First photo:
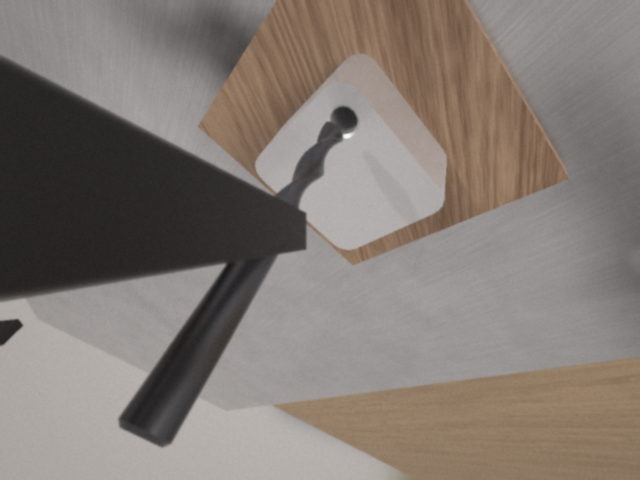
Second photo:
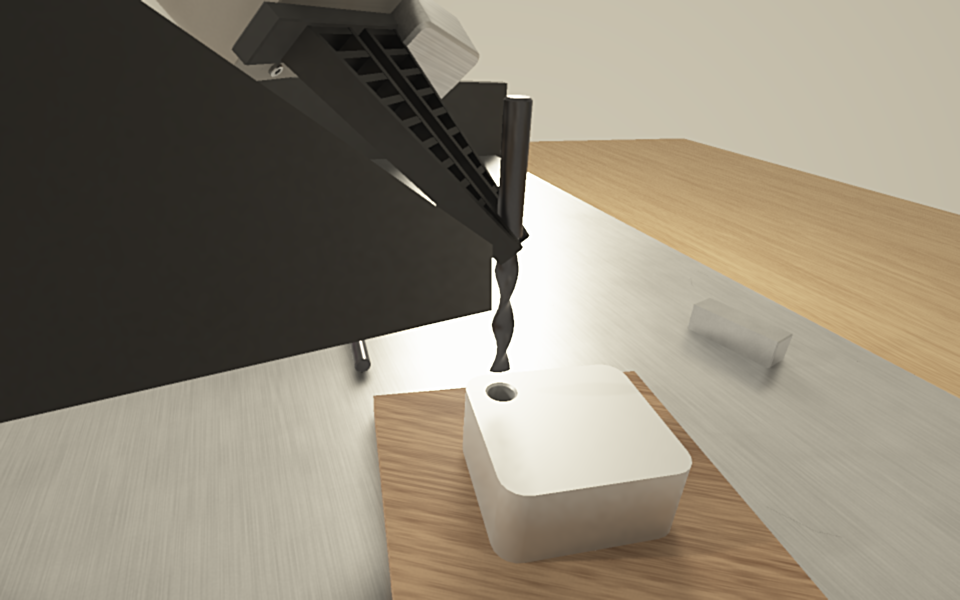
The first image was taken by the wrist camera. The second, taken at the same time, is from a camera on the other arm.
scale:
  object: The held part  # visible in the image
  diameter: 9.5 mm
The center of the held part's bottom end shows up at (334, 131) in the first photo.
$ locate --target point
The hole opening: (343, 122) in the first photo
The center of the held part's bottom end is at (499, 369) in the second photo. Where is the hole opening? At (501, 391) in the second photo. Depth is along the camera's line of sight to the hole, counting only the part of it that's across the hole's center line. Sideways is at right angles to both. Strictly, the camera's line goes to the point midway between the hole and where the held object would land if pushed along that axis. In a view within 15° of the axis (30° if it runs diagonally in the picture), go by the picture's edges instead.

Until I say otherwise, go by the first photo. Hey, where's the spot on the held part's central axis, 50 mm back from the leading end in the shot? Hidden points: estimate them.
(282, 213)

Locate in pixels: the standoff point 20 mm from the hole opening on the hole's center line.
(329, 146)

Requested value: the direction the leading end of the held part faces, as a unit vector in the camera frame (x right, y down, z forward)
[0.33, -0.70, 0.64]

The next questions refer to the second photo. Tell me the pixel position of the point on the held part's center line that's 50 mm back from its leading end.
(507, 259)

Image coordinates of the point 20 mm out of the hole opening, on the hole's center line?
(505, 352)

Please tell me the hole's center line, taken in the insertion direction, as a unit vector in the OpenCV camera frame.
[-0.06, 0.89, 0.46]

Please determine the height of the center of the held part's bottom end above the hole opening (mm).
10.9 mm

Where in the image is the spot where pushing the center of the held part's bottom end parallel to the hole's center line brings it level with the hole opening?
(497, 391)

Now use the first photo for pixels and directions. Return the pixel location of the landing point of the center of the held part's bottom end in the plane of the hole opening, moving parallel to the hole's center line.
(341, 118)

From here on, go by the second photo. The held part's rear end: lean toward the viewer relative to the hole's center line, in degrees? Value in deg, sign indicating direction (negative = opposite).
+1.0

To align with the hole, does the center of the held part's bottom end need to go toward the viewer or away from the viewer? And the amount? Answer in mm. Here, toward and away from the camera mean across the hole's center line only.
Toward, 0.2 mm

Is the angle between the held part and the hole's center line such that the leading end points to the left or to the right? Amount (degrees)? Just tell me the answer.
Right, 1.3°

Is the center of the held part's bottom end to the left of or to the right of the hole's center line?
Left
